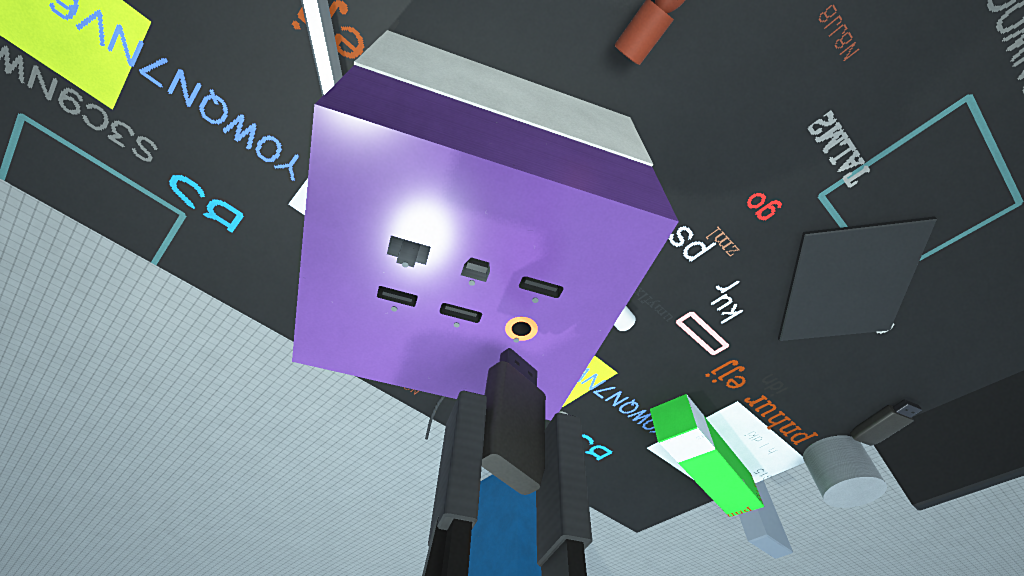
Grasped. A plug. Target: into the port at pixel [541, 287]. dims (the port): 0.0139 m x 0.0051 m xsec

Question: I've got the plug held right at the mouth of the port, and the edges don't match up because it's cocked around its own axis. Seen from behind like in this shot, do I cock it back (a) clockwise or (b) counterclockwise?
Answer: b

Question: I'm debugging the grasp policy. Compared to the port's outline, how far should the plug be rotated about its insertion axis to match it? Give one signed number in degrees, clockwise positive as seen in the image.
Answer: -28°

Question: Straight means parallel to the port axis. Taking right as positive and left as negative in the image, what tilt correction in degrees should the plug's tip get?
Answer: -3°

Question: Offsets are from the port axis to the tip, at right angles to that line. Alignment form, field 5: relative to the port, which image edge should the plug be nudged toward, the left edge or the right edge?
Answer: Right edge

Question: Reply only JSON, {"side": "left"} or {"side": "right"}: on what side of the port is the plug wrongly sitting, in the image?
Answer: {"side": "left"}

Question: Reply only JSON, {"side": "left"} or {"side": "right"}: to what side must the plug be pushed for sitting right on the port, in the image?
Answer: {"side": "right"}

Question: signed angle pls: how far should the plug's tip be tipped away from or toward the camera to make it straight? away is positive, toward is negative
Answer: -5°

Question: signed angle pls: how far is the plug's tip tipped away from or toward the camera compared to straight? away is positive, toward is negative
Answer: +5°

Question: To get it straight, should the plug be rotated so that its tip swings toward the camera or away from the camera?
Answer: Toward the camera

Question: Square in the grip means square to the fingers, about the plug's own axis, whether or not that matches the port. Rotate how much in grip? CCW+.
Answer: +28°

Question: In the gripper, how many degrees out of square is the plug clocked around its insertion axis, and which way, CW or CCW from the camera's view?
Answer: 28° CW

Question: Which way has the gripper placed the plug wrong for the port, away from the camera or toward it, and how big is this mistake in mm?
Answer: Away from the camera, 17.7 mm.

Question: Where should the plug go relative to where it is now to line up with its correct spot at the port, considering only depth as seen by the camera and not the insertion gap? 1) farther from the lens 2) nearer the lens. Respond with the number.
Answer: 2
